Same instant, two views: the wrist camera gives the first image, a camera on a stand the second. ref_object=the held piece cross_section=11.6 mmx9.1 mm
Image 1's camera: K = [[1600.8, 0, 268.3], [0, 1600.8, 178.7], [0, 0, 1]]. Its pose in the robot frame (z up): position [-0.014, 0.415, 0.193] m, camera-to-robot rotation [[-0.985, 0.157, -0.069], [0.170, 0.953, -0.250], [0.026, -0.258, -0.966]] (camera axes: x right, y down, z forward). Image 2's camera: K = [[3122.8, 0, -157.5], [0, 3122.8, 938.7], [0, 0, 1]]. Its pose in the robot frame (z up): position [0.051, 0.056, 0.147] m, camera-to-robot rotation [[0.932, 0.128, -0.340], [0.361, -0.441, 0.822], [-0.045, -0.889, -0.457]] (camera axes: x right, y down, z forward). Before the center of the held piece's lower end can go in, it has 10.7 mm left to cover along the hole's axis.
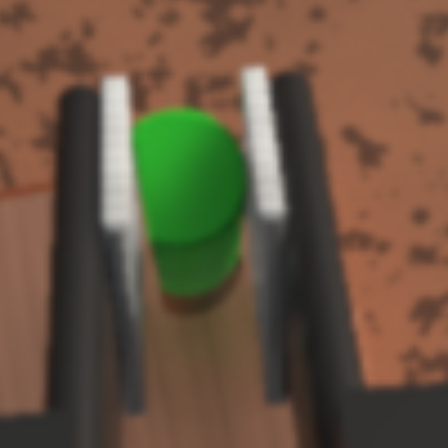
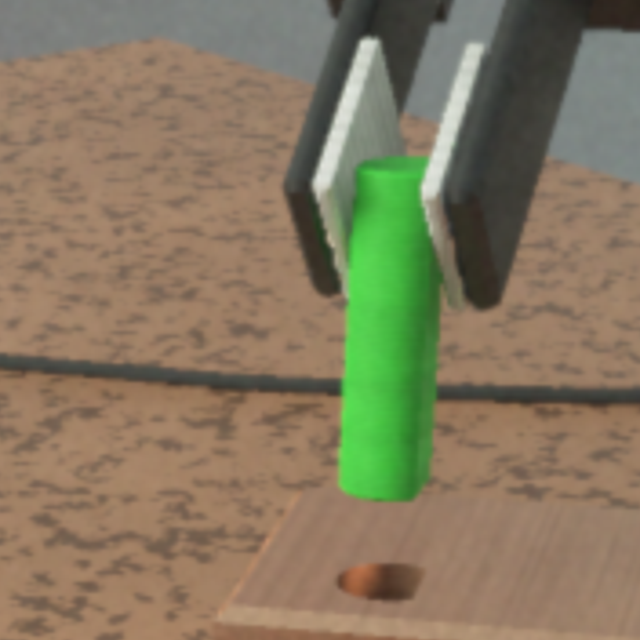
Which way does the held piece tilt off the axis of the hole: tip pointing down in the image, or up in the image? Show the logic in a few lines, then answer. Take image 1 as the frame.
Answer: Tip at (184, 239)
30 mm back along its center line: (179, 188)
If it were straight, that would be at (176, 160)
The difference has a component of 27.6 px down in the image
At about 11.52 px/mm, that's 27.6 / 11.52 = 2.4 mm
Its top leans asin(2.4 / 30) = 5° that way, so its tip points up in the image
Answer: Up
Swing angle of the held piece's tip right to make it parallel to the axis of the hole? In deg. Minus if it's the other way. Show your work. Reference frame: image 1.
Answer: Tip at (184, 239)
30 mm back along its center line: (179, 188)
If it were straight, that would be at (176, 160)
The difference has a component of 3.5 px right
At about 11.95 px/mm, that's 3.5 / 11.95 = 0.3 mm
Its top leans asin(0.3 / 30) = 1° that way, so its tip points left
Answer: 1
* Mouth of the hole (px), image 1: (186, 262)
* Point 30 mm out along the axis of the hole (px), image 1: (179, 193)
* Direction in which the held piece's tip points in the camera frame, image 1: [-0.04, 0.18, 0.98]
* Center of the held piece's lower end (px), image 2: (392, 489)
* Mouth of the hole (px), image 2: (389, 581)
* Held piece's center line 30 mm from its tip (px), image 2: (408, 211)
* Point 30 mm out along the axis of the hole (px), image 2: (399, 315)
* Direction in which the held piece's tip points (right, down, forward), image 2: [0.01, 0.92, 0.39]
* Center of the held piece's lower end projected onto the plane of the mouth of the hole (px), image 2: (389, 581)
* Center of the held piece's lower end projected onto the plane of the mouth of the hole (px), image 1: (187, 261)
